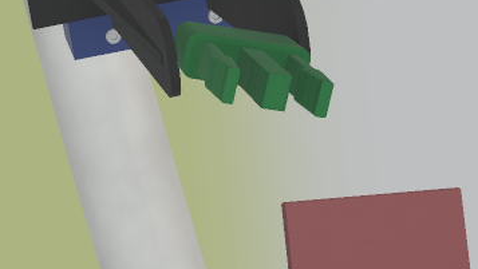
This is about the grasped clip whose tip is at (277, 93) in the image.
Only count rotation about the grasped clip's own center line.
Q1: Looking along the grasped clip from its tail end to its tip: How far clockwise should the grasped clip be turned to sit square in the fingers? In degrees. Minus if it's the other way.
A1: +20.1
